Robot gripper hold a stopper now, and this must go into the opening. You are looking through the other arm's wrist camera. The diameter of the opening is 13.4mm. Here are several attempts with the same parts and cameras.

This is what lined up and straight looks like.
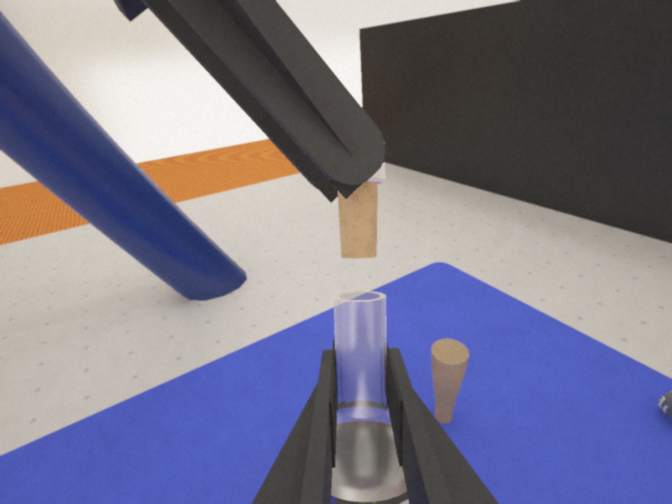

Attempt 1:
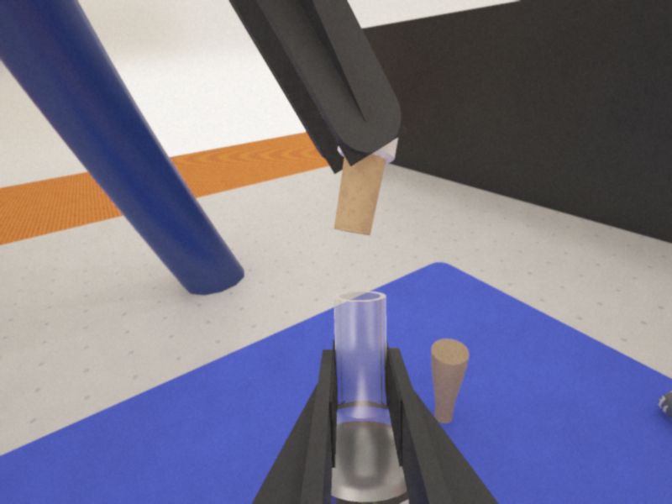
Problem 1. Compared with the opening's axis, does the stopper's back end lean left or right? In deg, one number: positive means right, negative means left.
11.4

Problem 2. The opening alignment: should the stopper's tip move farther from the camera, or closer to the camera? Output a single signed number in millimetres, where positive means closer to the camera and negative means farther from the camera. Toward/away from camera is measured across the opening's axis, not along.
-4
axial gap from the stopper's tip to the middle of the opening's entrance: 21 mm

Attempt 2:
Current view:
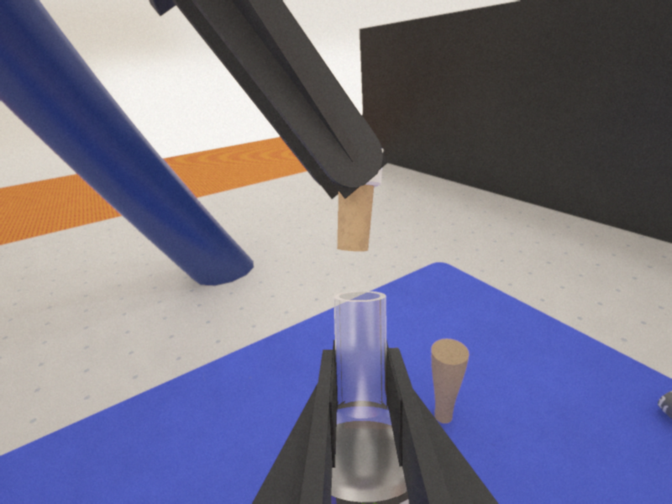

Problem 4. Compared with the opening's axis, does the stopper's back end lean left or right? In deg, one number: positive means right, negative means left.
4.6

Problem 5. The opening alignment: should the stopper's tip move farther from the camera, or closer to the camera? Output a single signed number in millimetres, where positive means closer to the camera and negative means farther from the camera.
16
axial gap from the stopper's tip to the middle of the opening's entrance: 14 mm

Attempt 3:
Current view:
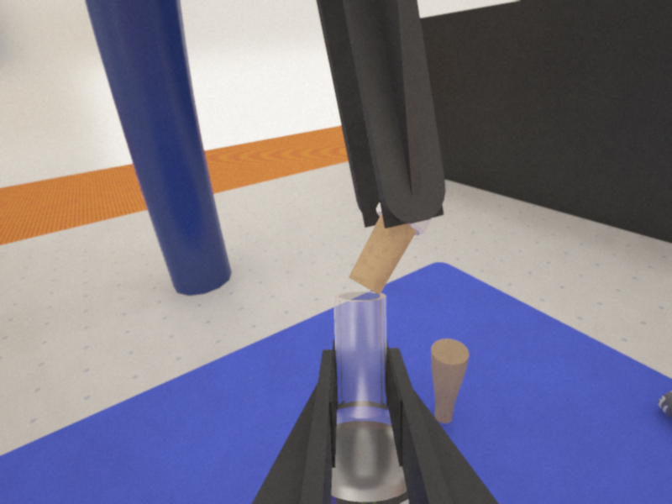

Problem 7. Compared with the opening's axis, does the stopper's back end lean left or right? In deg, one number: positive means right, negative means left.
30.1

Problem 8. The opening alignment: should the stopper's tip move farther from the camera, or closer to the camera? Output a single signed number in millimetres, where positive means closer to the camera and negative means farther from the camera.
-1
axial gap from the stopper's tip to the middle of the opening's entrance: 3 mm

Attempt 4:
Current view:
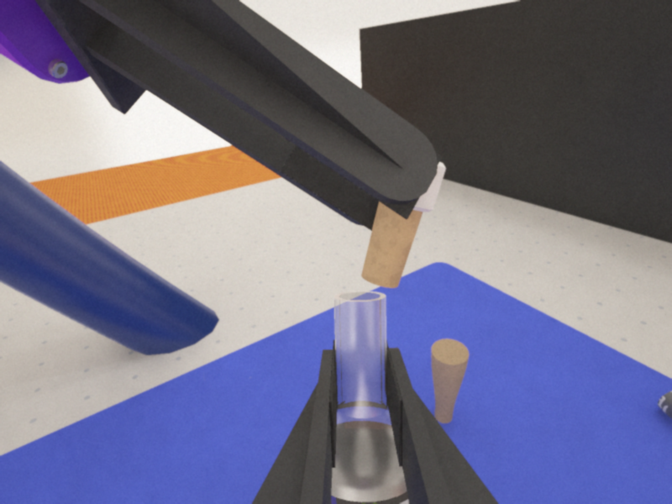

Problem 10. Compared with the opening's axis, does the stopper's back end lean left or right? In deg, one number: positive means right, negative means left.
16.1

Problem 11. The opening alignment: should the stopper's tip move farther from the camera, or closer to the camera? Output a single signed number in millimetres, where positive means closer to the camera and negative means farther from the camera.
-8
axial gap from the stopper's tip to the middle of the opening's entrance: 6 mm

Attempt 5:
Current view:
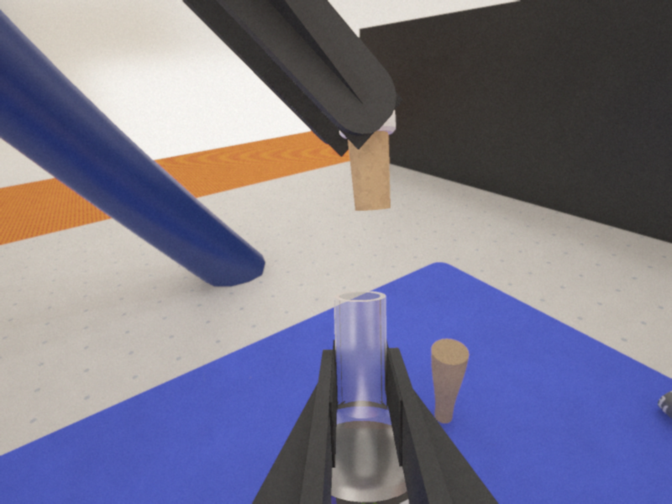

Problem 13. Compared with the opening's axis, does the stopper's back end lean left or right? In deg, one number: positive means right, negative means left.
-2.9

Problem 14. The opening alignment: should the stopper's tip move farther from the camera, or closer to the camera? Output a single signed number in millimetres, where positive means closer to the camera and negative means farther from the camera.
2
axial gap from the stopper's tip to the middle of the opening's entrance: 28 mm

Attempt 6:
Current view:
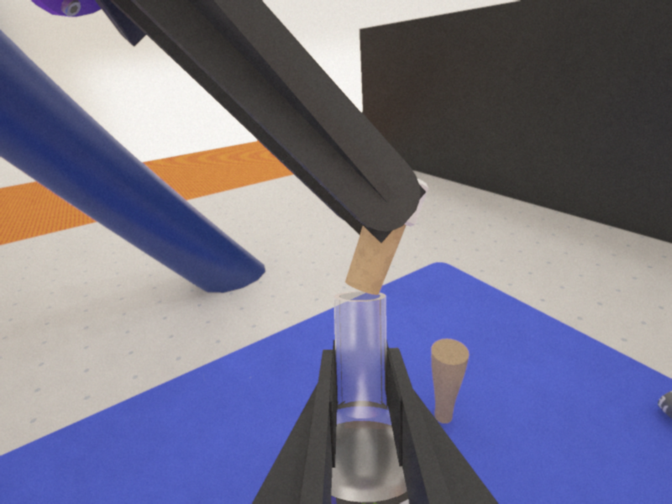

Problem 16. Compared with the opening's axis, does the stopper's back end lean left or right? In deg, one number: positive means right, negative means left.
20.7

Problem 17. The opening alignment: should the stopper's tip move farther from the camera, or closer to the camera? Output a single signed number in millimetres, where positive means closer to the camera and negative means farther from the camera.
-2
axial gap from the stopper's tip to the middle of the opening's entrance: 3 mm

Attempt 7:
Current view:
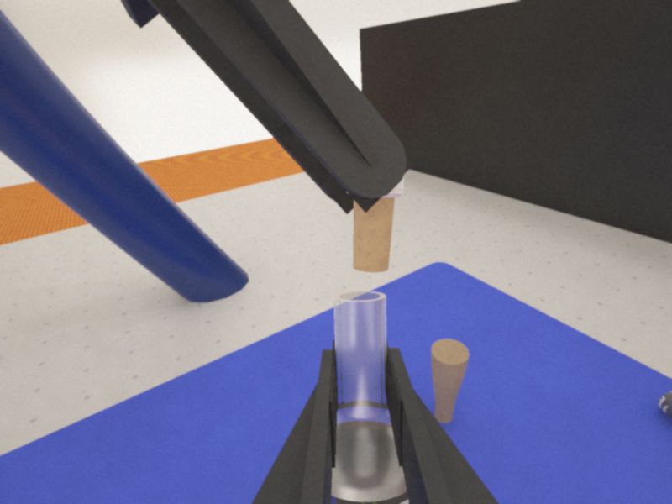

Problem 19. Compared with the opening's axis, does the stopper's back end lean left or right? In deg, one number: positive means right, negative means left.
3.5

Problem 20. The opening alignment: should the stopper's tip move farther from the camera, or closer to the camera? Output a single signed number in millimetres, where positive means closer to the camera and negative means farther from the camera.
1
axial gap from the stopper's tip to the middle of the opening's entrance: 9 mm
